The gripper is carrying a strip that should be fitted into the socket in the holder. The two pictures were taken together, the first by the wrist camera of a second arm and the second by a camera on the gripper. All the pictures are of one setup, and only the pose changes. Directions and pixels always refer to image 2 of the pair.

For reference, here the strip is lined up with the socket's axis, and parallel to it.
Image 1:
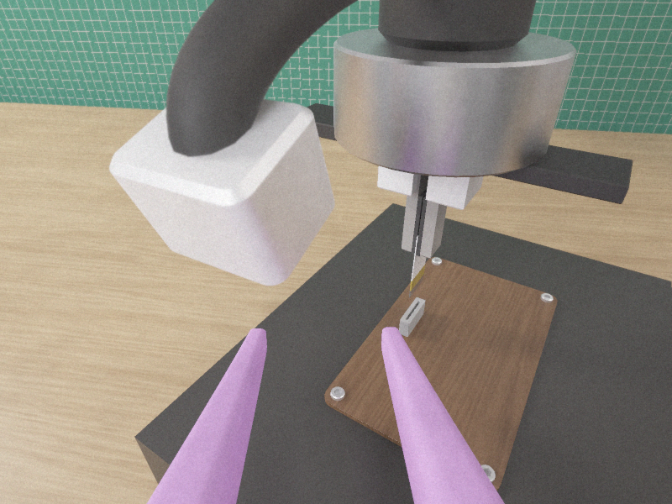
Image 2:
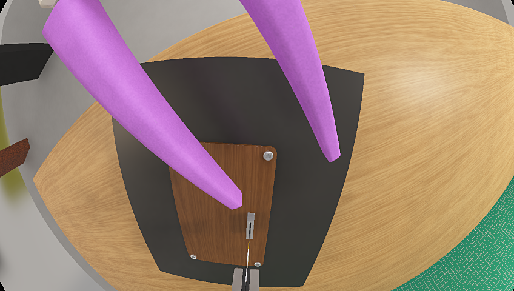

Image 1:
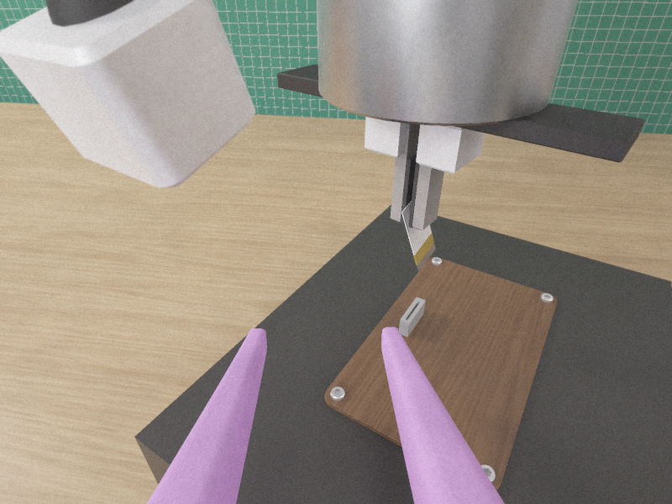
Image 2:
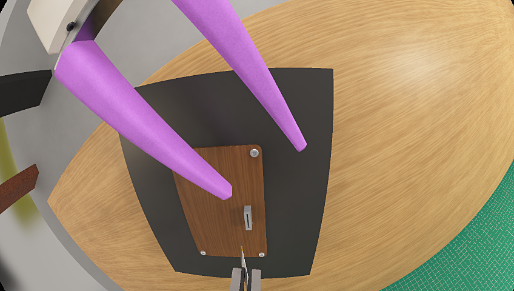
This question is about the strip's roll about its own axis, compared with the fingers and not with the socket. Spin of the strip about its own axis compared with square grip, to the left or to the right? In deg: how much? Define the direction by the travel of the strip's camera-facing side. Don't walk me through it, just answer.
1° left
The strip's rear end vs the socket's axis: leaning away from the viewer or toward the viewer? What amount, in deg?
16° toward
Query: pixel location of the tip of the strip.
[240, 251]
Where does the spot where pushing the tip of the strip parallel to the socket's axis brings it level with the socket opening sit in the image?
[244, 222]
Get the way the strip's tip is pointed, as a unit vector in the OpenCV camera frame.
[-0.19, -0.06, 0.98]

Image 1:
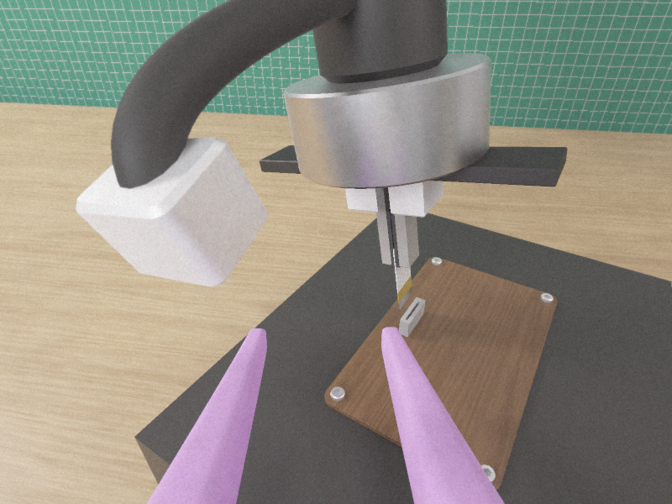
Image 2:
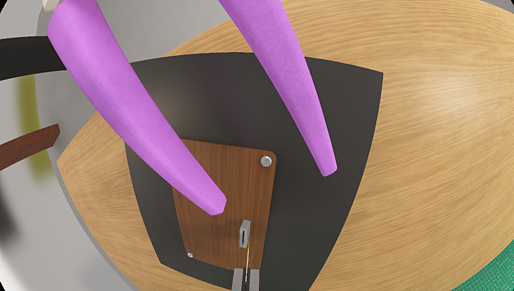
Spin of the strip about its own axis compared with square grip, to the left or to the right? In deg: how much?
0°
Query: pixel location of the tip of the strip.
[248, 244]
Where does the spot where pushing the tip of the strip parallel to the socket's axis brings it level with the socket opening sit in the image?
[249, 241]
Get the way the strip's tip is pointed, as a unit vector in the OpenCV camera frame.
[0.01, -0.33, 0.94]

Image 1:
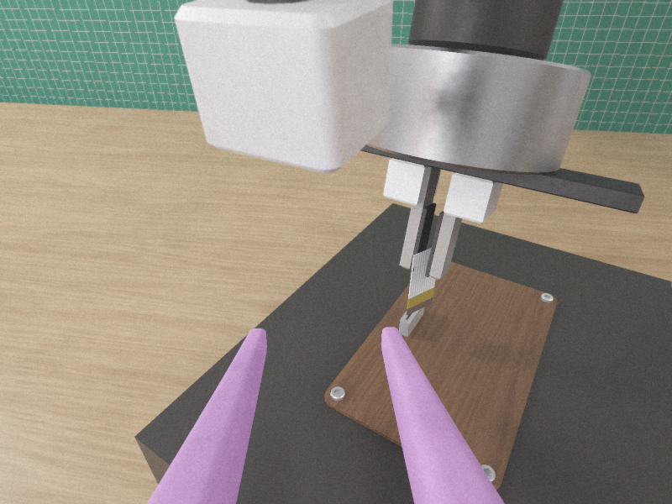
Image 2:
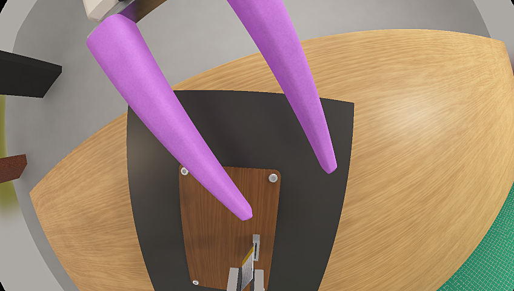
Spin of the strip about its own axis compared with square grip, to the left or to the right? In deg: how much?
25° right
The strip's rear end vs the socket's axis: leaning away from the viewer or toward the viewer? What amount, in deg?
0°
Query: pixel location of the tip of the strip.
[248, 250]
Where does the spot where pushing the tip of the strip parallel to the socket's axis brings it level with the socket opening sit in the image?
[248, 243]
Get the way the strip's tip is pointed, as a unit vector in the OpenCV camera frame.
[-0.01, -0.09, 1.00]
